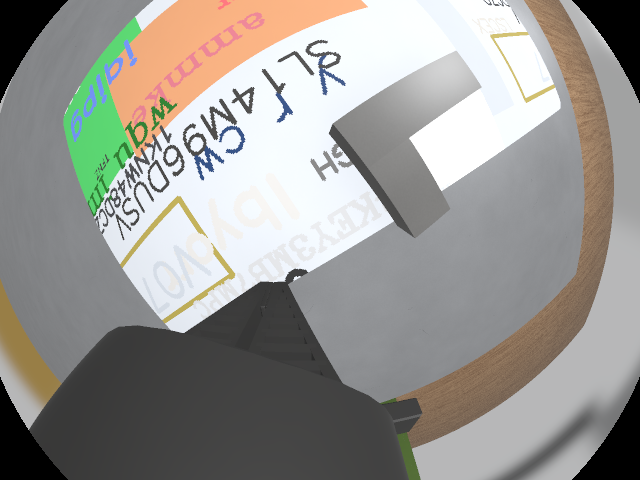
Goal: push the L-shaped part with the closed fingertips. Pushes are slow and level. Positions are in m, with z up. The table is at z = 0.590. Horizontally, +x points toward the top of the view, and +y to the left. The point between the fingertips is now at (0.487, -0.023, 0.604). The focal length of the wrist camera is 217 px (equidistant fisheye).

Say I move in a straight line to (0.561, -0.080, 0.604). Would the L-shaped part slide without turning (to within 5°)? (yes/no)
yes

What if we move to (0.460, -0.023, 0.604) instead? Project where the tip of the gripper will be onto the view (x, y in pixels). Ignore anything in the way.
(279, 329)

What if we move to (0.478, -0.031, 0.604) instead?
(290, 305)

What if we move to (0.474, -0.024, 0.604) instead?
(277, 310)

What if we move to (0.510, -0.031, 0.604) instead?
(285, 247)

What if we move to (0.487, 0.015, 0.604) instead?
(207, 287)

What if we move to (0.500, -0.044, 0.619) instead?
(314, 280)
